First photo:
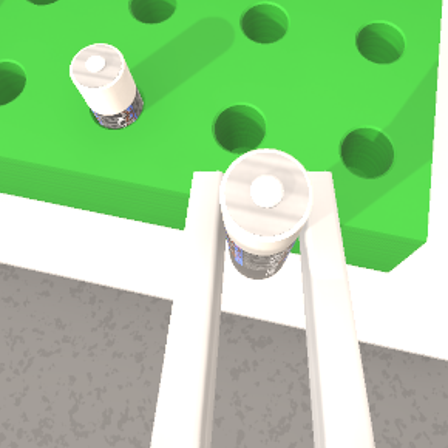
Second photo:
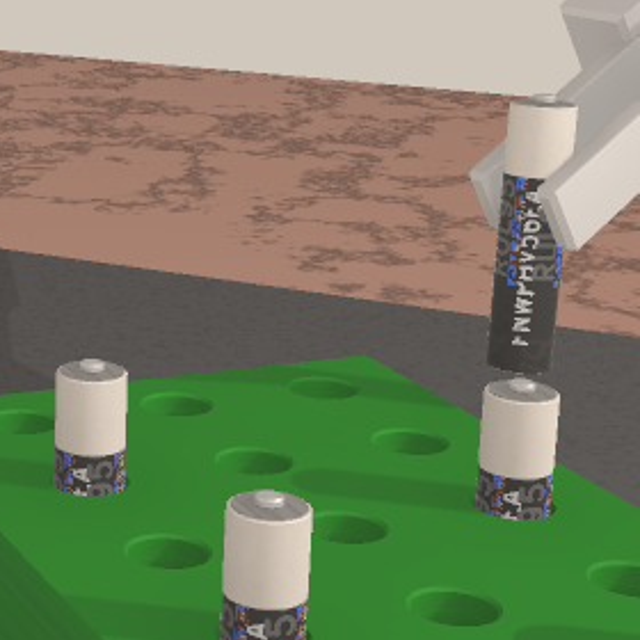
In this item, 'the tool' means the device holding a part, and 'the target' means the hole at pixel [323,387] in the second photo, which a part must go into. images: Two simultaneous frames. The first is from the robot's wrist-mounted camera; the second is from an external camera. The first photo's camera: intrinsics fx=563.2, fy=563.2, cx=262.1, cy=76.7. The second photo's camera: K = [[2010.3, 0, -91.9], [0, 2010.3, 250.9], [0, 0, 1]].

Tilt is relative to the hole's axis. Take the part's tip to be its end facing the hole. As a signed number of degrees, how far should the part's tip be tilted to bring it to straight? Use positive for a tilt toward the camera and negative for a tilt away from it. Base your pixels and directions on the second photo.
-3°

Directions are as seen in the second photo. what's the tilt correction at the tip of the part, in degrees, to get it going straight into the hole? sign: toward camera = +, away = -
-3°

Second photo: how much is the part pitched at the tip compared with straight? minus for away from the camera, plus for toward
+3°

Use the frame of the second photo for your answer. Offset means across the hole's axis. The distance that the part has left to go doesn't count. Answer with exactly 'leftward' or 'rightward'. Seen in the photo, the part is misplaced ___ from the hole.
rightward

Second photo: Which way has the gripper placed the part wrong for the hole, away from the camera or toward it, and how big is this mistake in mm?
Toward the camera, 1.3 mm.
